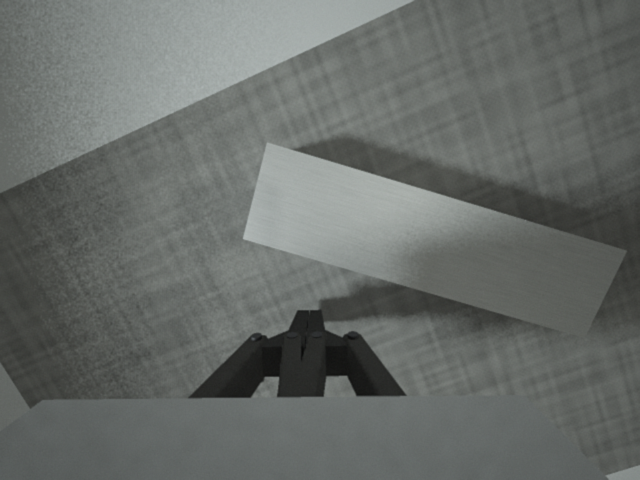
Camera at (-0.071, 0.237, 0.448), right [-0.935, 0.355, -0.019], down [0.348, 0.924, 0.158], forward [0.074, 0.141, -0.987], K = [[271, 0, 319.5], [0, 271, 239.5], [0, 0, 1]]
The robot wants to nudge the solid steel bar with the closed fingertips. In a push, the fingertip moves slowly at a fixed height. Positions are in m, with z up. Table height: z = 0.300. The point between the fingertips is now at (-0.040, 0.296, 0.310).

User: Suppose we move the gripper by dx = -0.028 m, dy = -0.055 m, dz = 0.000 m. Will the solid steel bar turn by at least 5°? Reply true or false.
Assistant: true
